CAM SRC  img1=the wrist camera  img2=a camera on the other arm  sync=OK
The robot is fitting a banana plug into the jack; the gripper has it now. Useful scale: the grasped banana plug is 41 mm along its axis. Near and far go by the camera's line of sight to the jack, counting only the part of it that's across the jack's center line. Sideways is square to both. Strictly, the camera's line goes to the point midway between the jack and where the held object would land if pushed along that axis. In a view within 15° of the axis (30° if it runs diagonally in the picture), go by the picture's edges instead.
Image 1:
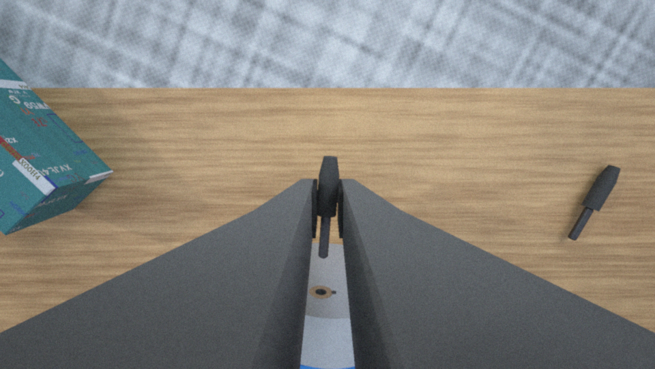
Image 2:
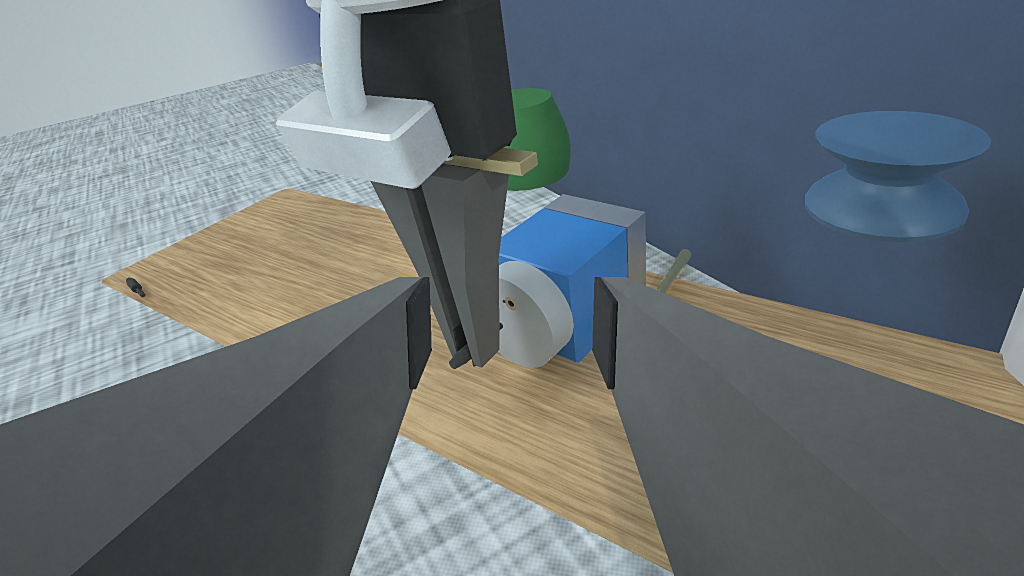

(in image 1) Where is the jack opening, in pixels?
[320, 292]
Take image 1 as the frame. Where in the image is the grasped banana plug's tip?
[323, 256]
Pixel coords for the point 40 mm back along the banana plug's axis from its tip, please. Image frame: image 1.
[330, 158]
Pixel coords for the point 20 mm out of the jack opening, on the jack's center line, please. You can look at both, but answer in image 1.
[324, 243]
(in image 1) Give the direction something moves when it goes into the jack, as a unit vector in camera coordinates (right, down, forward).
[-0.07, 0.97, 0.22]
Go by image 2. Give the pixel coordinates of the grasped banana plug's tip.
[501, 324]
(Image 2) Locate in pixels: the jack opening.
[510, 303]
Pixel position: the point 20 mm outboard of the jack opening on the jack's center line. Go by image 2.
[488, 321]
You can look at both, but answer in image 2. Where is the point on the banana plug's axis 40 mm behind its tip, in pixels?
[453, 364]
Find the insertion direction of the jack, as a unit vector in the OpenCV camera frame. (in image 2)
[0.63, -0.49, 0.60]
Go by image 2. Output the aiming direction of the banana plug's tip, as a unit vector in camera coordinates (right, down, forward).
[0.63, -0.49, 0.60]
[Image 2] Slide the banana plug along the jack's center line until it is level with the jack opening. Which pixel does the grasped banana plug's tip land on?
[512, 315]
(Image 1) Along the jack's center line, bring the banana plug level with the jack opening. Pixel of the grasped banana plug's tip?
[321, 281]
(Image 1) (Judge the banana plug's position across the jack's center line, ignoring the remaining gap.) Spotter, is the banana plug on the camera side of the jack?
No
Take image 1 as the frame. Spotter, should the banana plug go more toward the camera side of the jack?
Yes
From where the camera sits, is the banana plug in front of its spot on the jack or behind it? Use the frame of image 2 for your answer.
behind
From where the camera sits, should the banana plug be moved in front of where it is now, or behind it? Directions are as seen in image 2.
in front
